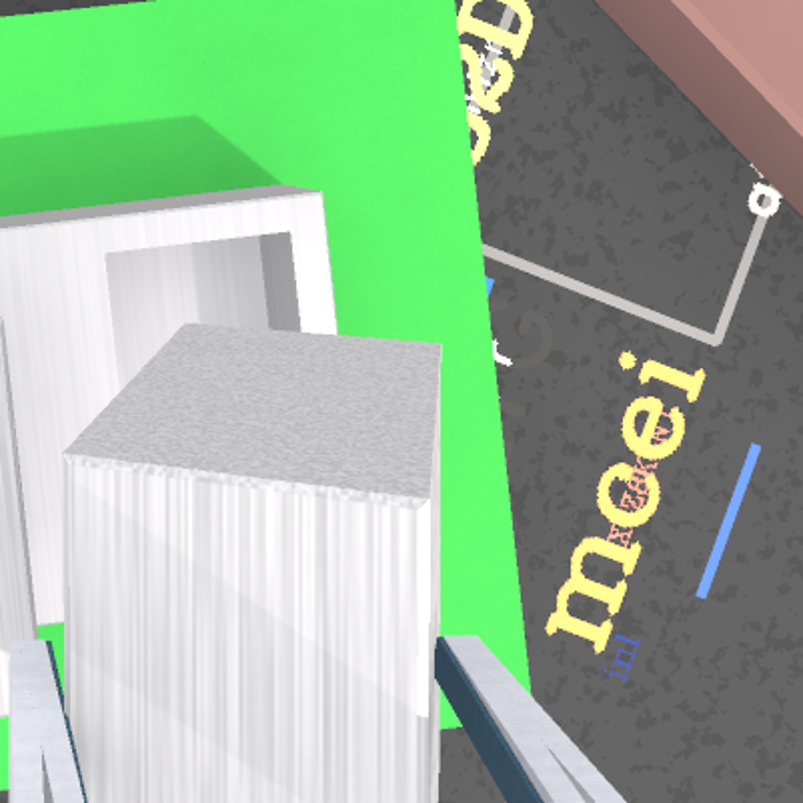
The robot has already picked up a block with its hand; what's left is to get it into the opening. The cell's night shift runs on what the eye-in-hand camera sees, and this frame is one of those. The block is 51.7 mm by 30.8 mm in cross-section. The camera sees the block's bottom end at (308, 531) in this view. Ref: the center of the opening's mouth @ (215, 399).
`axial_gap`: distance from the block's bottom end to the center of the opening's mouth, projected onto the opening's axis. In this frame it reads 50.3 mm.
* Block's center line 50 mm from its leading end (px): (252, 714)
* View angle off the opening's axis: 22°
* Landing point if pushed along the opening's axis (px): (186, 431)
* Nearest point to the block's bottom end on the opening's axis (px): (345, 489)
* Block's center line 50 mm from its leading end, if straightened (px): (532, 713)

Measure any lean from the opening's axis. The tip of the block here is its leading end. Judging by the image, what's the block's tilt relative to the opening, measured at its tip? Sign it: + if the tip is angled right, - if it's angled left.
28°

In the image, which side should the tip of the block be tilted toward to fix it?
Left

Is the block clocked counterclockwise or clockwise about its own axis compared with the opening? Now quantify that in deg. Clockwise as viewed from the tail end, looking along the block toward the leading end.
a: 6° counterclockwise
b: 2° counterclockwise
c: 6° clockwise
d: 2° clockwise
c

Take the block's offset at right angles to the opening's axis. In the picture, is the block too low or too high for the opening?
It's too low in the picture.

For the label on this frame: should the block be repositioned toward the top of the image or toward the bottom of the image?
Top

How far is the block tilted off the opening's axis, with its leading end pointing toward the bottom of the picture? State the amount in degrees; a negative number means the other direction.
-3

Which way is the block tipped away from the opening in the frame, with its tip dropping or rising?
rising
